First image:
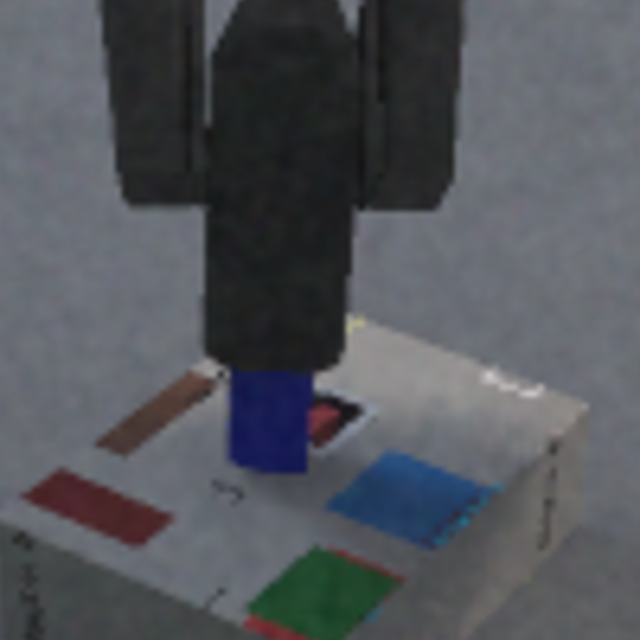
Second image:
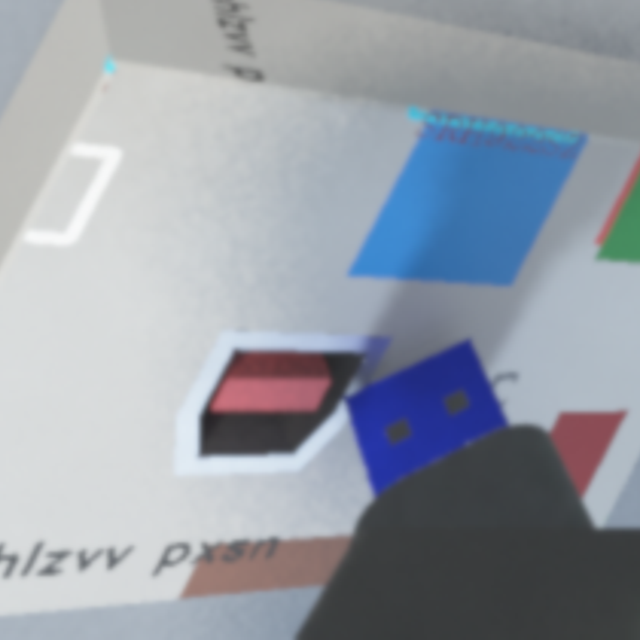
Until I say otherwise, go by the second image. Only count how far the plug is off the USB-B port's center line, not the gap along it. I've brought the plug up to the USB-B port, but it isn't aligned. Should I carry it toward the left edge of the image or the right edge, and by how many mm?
The left edge, 7.4 mm
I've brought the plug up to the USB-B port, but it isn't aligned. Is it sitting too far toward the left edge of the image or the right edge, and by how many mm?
The right edge, 7.4 mm
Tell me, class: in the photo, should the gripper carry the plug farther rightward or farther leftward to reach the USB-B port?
It should carry it farther leftward.
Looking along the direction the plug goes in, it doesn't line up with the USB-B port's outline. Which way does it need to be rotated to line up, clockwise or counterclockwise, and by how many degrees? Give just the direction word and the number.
clockwise 36
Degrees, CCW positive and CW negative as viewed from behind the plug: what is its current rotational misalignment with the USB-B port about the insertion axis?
36°
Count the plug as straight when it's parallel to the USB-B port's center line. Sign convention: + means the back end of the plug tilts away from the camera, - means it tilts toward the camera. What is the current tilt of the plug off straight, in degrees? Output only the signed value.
-3
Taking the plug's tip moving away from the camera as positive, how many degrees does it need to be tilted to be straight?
-3°
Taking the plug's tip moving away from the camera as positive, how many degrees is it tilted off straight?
3°
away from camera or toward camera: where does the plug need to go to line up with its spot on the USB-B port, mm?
toward camera, 4.7 mm
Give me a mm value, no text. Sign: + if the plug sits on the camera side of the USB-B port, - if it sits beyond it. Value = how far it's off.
-4.7
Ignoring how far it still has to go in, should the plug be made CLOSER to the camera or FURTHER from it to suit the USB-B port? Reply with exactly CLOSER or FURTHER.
CLOSER
